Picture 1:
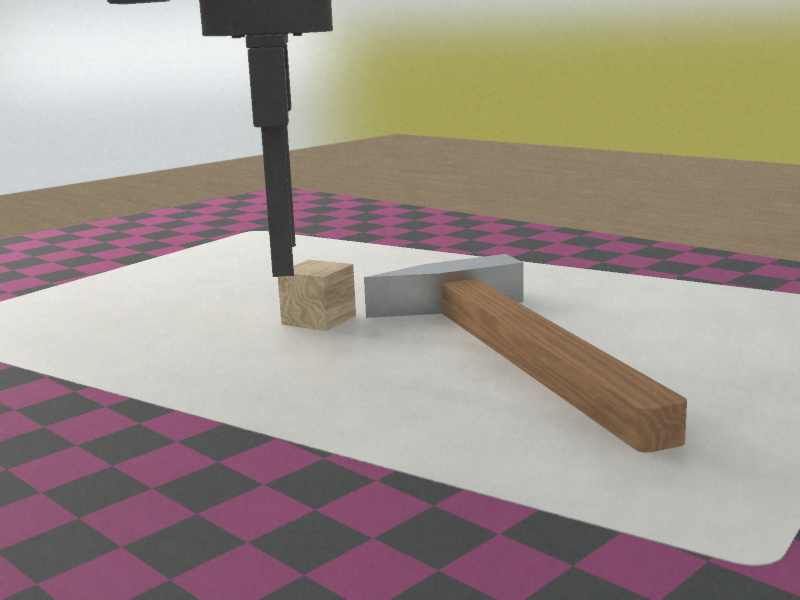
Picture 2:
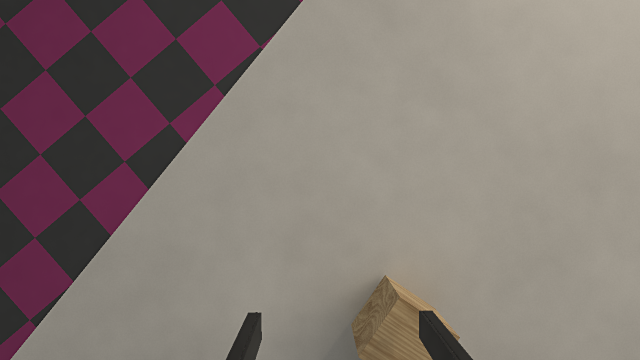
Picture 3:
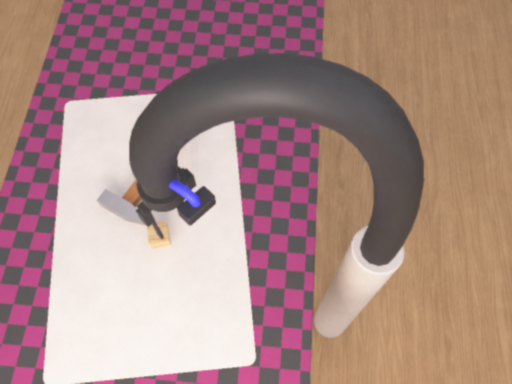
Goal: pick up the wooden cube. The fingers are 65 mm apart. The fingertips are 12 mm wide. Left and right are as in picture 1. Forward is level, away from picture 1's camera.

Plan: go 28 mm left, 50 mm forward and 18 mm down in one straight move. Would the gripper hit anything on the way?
No
